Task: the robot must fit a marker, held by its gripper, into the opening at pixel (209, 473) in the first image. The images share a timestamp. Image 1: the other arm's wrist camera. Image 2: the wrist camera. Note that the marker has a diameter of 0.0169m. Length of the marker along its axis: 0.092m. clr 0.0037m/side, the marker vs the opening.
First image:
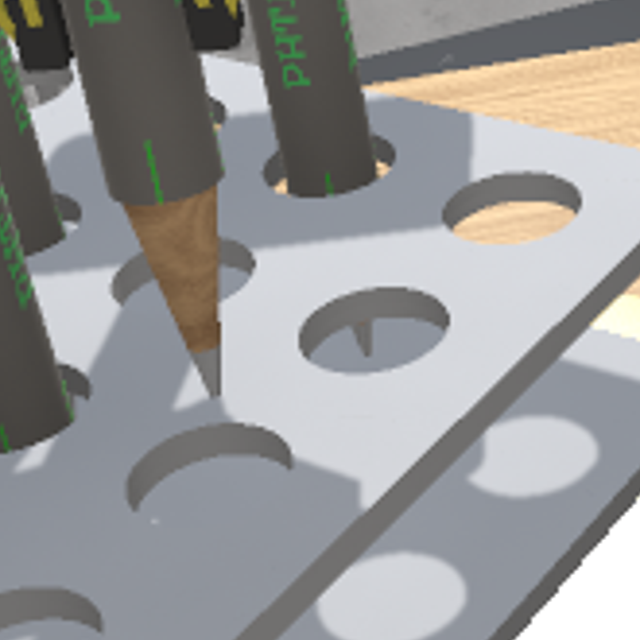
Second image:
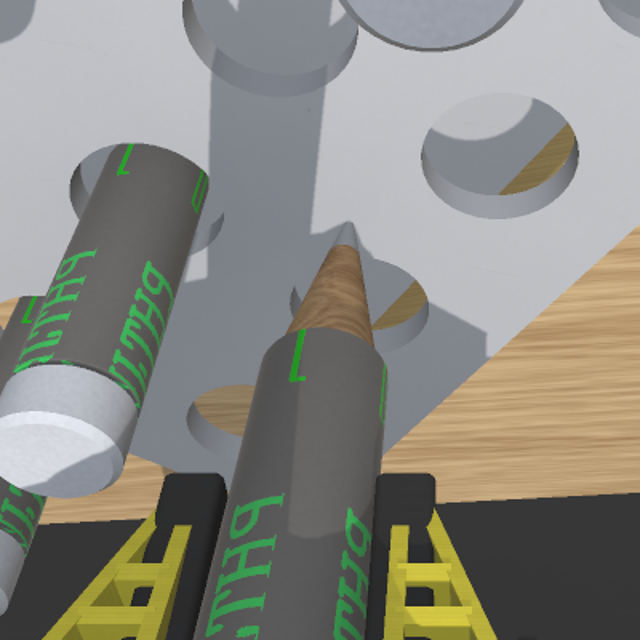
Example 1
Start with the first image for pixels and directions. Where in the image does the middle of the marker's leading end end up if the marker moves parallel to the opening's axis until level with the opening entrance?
(215, 396)
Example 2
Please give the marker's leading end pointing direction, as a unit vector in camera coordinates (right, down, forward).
[0.09, 0.88, 0.47]
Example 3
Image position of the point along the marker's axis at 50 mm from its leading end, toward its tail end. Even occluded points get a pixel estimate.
(145, 90)
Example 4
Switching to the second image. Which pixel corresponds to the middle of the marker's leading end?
(348, 225)
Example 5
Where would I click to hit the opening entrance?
(359, 308)
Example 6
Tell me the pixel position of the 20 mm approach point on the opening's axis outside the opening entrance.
(350, 398)
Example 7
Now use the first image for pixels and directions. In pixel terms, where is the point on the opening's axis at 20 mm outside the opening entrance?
(179, 362)
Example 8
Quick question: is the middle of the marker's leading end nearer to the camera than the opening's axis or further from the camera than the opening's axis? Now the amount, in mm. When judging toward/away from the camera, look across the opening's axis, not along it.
further, 19 mm
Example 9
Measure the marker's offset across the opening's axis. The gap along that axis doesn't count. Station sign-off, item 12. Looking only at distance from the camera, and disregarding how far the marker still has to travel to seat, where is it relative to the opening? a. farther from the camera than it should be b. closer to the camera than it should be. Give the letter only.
a
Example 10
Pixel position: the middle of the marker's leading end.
(215, 395)
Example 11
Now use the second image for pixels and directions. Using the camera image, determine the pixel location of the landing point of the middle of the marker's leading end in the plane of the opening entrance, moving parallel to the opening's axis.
(349, 224)
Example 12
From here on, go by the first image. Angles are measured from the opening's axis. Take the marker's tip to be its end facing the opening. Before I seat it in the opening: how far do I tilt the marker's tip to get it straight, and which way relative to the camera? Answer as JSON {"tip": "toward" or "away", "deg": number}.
{"tip": "away", "deg": 7}
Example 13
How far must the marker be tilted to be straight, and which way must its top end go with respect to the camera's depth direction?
7 degrees, top end toward the camera
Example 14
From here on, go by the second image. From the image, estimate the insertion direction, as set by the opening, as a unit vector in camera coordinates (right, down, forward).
[0.00, -0.63, 0.78]
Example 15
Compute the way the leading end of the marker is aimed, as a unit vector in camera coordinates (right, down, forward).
[0.00, -0.53, 0.85]
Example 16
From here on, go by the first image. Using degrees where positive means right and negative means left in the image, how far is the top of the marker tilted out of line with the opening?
2°
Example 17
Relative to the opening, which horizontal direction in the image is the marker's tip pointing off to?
Left
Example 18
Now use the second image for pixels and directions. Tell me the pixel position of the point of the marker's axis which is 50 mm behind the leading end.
(311, 457)
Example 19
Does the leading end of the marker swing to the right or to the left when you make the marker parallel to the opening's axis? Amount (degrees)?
left, 1°
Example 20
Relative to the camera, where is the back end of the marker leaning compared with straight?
Toward the camera
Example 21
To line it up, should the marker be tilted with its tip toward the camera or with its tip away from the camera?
Tilt it 7° with its tip toward the camera.
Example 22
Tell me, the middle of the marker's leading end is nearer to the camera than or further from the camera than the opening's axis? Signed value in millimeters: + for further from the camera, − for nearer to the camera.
-19
